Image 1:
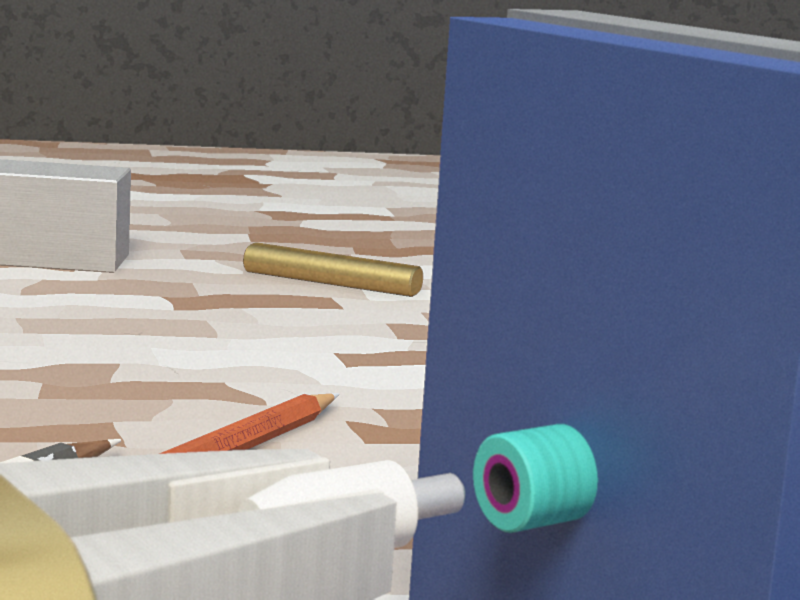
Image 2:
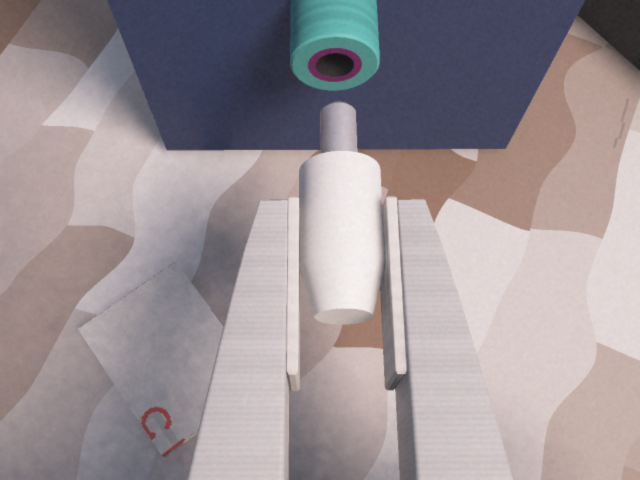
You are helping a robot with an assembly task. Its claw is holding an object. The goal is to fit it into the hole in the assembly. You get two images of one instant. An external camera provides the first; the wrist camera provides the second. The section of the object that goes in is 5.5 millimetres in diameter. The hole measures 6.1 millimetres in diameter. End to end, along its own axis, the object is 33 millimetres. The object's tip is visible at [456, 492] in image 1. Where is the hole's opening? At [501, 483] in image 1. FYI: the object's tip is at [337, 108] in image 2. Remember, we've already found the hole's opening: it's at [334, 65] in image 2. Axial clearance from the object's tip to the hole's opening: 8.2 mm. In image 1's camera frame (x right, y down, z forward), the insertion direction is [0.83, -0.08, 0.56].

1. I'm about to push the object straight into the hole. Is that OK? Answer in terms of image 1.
Yes. It's lined up and straight, so guide it straight in.
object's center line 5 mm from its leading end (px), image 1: [428, 497]
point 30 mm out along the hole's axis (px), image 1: [324, 515]
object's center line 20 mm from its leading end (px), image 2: [341, 227]
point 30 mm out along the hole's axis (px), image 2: [338, 239]
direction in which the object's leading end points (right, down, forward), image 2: [-0.01, -0.92, 0.39]
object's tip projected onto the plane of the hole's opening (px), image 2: [336, 65]
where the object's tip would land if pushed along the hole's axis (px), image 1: [502, 483]
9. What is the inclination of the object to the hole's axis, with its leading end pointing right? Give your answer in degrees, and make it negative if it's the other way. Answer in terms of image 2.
0
